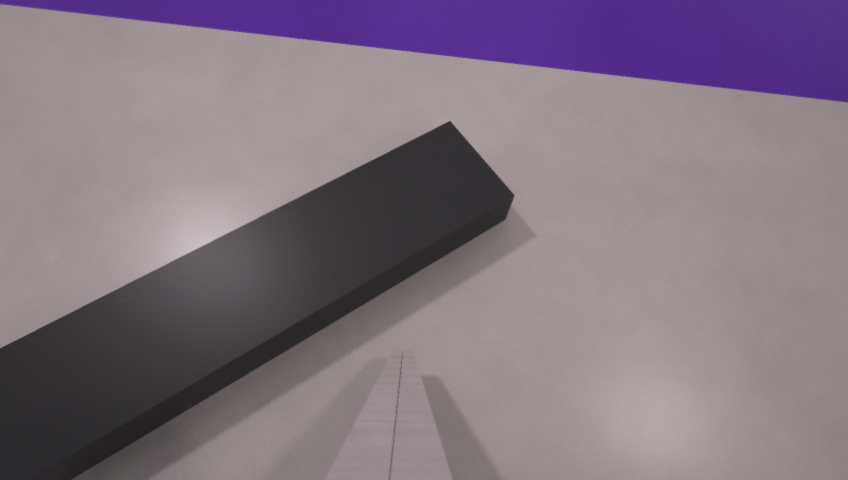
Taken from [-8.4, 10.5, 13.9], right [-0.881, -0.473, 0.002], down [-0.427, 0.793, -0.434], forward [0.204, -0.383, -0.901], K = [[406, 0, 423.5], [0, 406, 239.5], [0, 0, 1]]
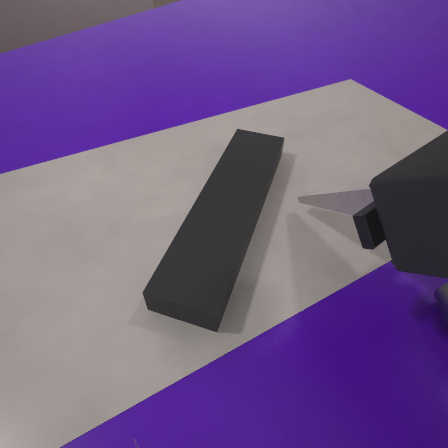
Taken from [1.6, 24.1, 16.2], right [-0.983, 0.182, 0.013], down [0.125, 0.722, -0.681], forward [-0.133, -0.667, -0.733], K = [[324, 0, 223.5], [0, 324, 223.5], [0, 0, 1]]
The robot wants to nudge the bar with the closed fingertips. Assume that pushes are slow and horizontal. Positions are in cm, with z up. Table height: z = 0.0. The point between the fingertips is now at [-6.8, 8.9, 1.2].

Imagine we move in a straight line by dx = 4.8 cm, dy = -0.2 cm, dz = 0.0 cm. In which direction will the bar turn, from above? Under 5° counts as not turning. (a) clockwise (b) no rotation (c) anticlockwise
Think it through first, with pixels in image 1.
The push goes from [403, 354] to [281, 278].
In image 1, it goes mostly left.
The center of mass is at [280, 279]. Projected to the push's height, it's at [277, 276].
The push's line passes through the center of mass.
Pushing left, through the center of mass, slides it with almost no turn.
Answer: b
